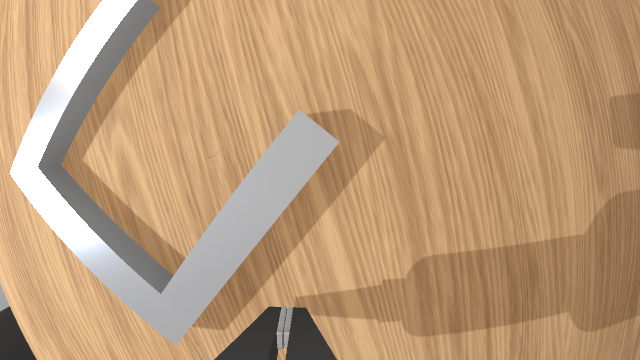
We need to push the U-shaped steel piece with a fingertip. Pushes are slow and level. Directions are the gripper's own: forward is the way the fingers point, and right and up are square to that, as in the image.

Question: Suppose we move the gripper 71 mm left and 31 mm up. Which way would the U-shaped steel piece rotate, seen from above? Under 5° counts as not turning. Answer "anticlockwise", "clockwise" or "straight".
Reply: clockwise

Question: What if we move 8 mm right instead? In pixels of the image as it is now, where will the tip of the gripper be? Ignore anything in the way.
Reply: (308, 314)
